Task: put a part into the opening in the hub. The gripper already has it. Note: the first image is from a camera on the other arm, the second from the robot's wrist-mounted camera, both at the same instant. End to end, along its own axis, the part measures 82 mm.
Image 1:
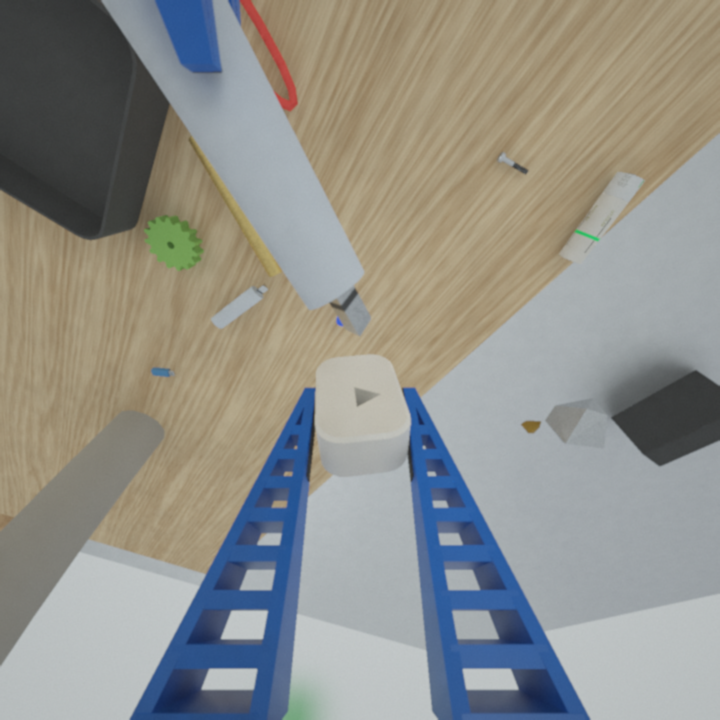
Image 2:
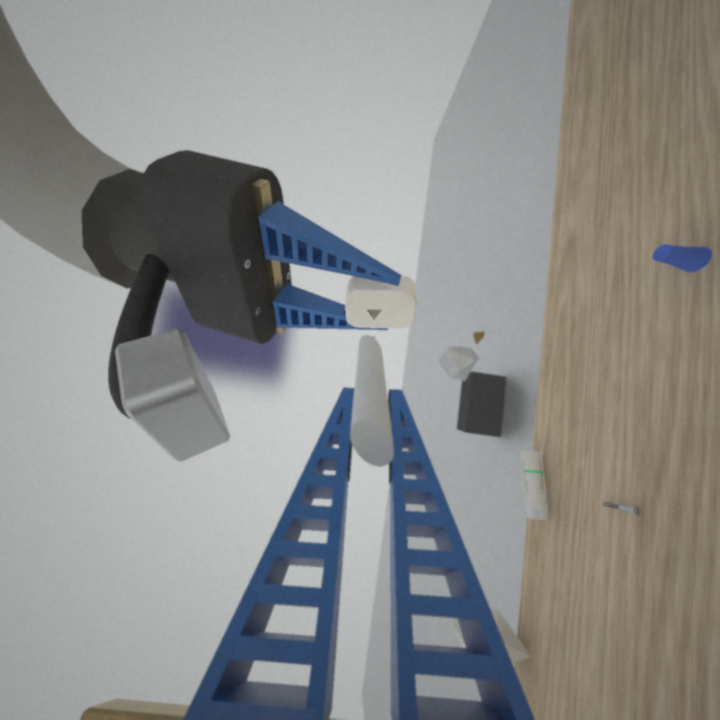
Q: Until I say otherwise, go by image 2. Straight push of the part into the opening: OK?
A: No. Tilt the part's back end 25° to the far side, pivoting on its leading end. Twist it 26° clockwise, as seen from its back end. Shift the part 1.4 mm right and 0.9 mm to the far side. Then slide it straight in.
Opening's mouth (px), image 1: (364, 395)
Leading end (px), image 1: (359, 329)
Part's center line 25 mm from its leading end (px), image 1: (307, 239)
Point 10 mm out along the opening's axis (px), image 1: (363, 370)
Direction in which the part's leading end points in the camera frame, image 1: [0.45, 0.72, 0.52]
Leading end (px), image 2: (370, 341)
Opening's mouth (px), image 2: (374, 313)
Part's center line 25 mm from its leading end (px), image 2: (370, 360)
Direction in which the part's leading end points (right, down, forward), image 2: [0.03, -0.39, 0.92]
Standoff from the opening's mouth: 24.5 mm
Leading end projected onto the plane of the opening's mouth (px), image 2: (371, 312)
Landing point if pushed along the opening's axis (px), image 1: (361, 398)
